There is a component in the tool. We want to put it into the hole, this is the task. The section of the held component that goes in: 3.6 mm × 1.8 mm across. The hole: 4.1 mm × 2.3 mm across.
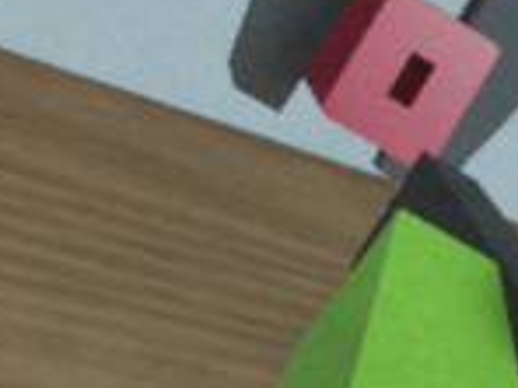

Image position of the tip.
(401, 203)
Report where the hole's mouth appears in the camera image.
(411, 80)
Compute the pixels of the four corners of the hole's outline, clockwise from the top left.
(412, 50), (437, 65), (409, 109), (385, 95)
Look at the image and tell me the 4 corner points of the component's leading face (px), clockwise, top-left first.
(404, 174), (426, 187), (398, 231), (377, 218)
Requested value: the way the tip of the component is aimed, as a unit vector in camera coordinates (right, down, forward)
[-0.18, -0.17, 0.97]
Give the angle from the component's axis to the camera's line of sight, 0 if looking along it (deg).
17 degrees
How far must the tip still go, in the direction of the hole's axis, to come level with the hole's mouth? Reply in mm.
Unclear when looking along the axis: probably 14 to 29 mm. A side view would help.
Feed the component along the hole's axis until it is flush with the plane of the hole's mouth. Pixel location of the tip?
(371, 157)
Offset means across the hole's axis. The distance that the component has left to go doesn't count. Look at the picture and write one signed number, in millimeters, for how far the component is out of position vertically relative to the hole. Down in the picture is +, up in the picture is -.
+6.0 mm
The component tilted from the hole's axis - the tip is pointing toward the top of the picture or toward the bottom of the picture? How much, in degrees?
Can't tell exactly from this view: somewhere between 17 degrees up and 19 degrees down. A closer look or another angle would help.
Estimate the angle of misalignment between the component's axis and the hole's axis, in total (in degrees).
2 degrees
